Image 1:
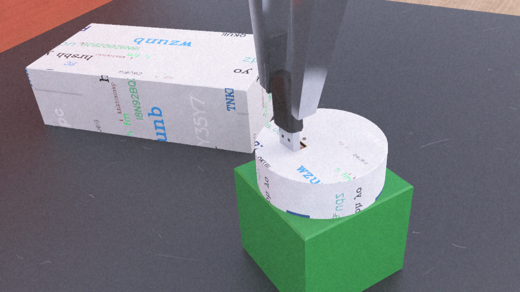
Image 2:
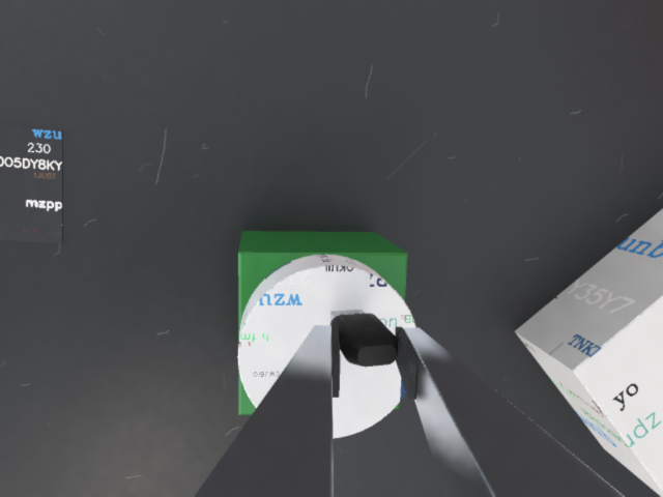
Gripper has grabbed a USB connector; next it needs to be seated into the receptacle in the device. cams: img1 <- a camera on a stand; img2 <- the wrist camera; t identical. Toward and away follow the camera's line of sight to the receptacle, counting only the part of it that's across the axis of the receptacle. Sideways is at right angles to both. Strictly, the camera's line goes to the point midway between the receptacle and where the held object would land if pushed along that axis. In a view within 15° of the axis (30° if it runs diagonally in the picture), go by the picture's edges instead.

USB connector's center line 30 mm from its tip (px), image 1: (286, 93)
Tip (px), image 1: (290, 146)
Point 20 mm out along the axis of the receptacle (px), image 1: (294, 109)
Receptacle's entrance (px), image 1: (295, 142)
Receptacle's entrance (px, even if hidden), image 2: (349, 327)
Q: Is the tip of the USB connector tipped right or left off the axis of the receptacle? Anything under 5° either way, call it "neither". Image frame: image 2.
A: neither
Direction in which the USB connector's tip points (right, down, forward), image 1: [0.10, 0.85, 0.52]
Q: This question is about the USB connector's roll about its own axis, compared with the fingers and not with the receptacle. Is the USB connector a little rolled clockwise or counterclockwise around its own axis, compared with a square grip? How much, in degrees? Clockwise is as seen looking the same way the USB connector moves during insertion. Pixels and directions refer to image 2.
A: Counterclockwise, 2.4°
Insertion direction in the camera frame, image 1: [0.07, 0.82, 0.57]
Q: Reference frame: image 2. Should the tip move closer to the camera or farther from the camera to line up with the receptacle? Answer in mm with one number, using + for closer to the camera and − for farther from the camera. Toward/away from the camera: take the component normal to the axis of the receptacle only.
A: -5
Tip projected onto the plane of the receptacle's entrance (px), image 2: (345, 315)
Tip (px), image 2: (346, 316)
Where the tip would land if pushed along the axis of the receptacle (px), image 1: (290, 146)
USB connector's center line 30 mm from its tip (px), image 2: (368, 344)
